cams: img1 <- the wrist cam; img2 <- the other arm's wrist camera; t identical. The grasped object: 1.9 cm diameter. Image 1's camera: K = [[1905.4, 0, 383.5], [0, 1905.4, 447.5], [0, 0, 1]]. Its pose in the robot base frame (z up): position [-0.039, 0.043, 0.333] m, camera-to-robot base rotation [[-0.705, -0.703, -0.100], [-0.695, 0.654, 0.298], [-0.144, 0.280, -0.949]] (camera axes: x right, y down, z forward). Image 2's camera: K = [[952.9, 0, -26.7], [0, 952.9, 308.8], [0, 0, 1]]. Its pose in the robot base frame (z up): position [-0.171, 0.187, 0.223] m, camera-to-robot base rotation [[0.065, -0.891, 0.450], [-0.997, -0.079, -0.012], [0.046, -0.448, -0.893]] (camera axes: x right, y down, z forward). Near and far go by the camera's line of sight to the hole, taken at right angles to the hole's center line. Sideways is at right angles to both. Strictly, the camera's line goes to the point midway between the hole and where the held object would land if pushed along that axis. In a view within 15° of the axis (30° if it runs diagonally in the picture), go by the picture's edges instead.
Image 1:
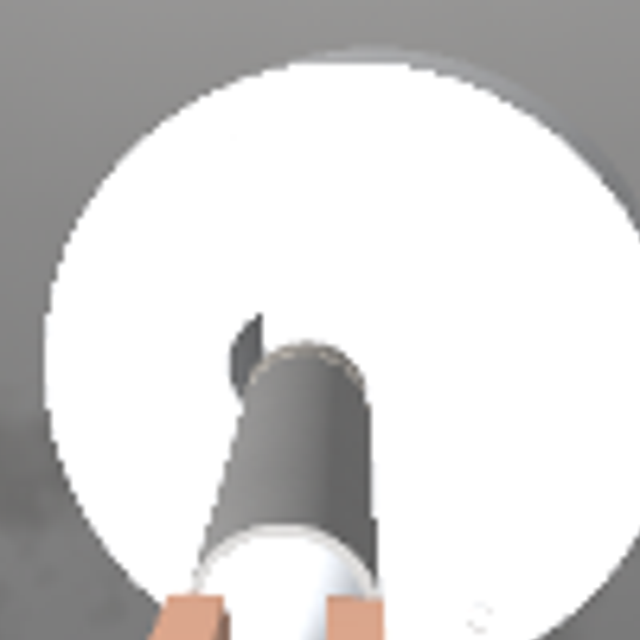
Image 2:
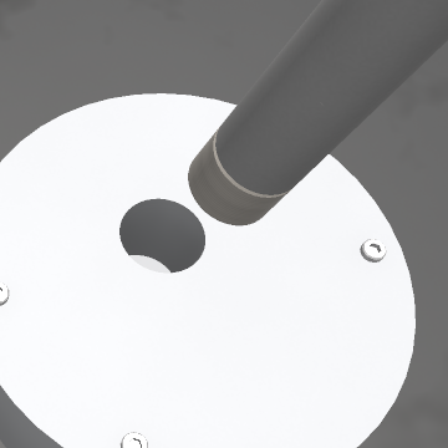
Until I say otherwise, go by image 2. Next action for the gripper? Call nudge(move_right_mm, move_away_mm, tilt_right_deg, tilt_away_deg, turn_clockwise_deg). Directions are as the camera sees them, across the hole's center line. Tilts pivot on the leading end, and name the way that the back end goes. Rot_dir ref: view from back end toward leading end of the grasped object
nudge(-8.7, 1.3, -10, 0, 0)
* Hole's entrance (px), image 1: (287, 368)
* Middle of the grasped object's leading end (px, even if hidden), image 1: (307, 400)
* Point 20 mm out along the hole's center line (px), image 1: (263, 399)
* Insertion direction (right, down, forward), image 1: [0.14, -0.28, 0.95]
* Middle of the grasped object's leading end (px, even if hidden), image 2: (228, 187)
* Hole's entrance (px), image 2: (162, 235)
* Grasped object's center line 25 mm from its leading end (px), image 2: (287, 122)
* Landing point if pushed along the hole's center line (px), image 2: (194, 254)
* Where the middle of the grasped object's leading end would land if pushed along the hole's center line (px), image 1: (338, 357)

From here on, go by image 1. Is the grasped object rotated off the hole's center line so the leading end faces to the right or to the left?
Left

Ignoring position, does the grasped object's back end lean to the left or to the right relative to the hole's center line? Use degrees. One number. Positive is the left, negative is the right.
-9

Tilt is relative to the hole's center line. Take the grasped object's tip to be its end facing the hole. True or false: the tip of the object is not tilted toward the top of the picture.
True

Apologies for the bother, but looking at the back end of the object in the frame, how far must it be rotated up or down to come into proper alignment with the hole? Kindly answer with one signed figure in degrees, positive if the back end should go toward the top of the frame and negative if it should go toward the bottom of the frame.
-4°
